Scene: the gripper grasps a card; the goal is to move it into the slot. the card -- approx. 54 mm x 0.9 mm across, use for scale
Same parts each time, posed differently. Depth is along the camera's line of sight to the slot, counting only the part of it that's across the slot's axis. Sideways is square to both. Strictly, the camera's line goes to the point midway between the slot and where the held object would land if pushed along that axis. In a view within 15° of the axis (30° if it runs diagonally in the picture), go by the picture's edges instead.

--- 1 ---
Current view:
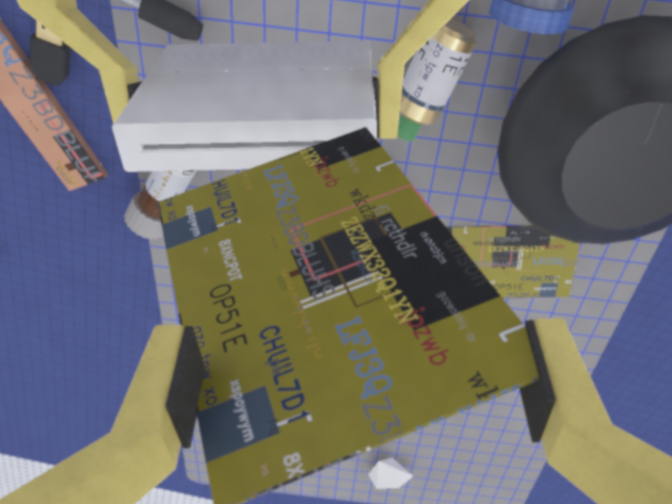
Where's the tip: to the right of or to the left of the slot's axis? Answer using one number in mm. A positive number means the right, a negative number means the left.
5
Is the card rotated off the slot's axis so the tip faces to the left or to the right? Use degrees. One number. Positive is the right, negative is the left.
-17.6
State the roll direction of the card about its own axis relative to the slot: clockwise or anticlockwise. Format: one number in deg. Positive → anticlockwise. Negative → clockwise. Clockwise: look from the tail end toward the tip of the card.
11.0
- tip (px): (263, 164)

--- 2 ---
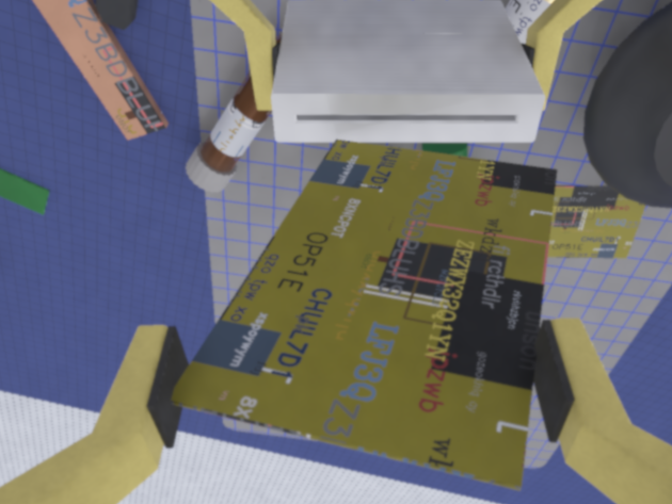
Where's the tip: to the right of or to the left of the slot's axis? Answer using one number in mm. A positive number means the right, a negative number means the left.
7
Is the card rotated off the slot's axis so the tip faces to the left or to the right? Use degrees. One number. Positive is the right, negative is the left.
16.0
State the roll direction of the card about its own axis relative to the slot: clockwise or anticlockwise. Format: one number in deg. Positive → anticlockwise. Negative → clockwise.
1.3
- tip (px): (442, 154)

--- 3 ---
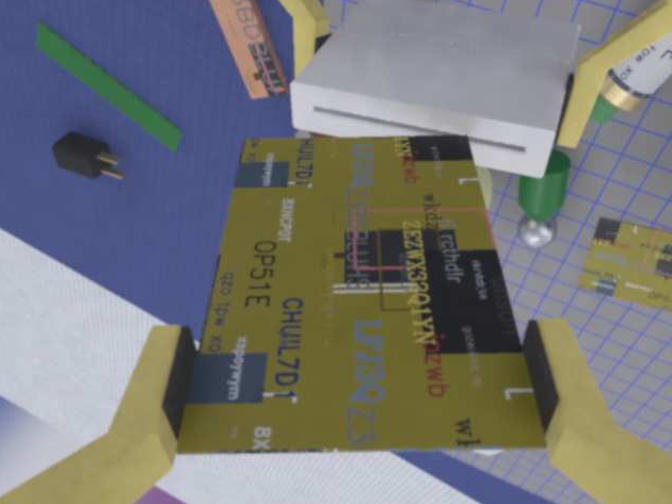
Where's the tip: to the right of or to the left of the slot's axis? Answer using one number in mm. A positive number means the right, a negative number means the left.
-11
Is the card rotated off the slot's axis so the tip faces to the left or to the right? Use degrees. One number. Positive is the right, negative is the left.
-17.2
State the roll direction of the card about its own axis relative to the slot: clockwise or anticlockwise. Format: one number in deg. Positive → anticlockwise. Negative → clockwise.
1.9
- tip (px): (355, 137)

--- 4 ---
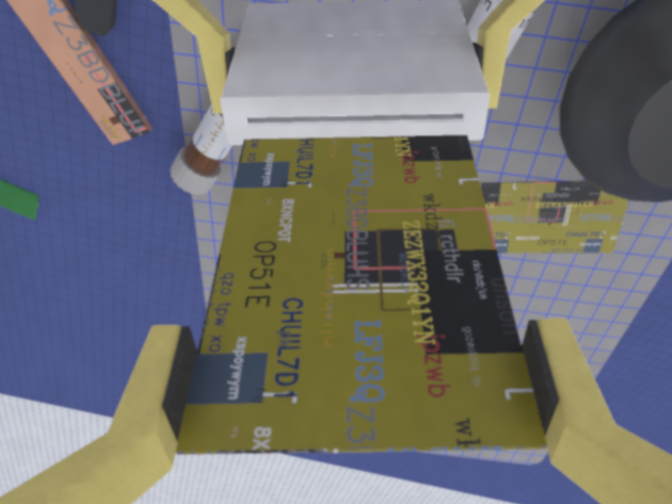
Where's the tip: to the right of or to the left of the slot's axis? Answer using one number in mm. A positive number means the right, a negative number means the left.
0
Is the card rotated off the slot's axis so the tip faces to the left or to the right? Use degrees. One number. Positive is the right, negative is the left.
0.0
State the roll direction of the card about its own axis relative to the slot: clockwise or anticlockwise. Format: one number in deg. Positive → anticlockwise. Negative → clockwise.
0.0
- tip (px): (355, 137)

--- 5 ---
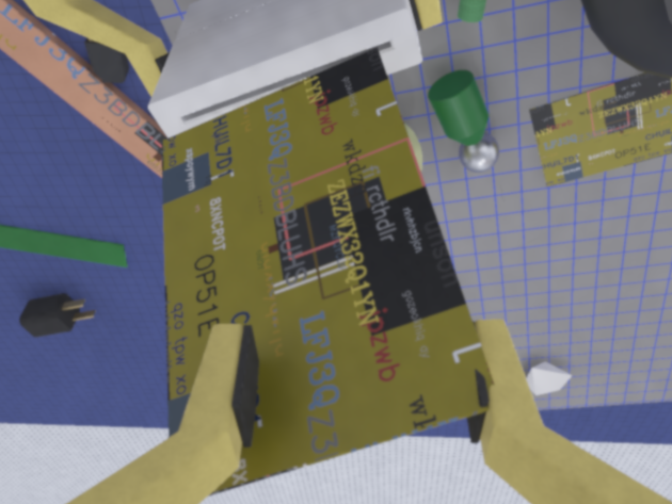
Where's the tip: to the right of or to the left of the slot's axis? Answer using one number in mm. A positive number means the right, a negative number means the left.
-3
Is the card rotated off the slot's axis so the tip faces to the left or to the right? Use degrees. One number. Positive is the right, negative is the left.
-11.6
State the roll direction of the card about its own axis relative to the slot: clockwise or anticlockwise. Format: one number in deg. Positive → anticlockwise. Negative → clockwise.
0.3
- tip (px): (266, 96)

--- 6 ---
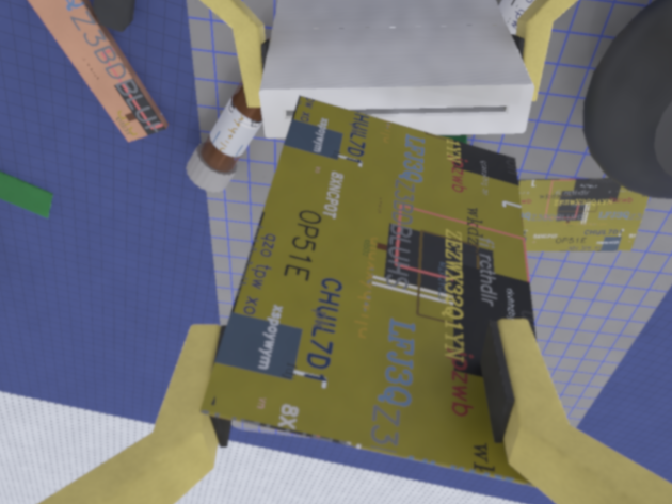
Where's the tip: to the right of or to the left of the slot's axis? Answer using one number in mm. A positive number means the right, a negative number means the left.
3
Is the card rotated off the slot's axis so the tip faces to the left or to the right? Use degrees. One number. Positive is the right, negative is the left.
6.7
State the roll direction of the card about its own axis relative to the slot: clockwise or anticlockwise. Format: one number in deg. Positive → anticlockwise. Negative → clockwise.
-15.5
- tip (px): (409, 128)
